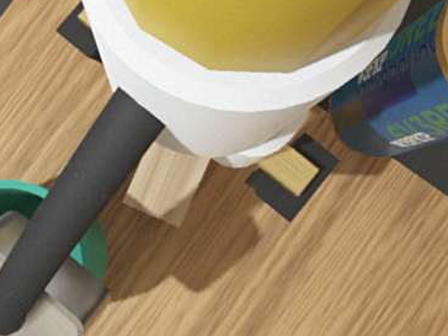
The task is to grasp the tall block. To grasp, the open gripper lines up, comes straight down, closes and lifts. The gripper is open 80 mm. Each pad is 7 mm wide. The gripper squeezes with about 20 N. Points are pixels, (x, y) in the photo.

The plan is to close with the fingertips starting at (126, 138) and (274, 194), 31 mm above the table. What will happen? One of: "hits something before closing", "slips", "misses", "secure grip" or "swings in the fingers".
secure grip
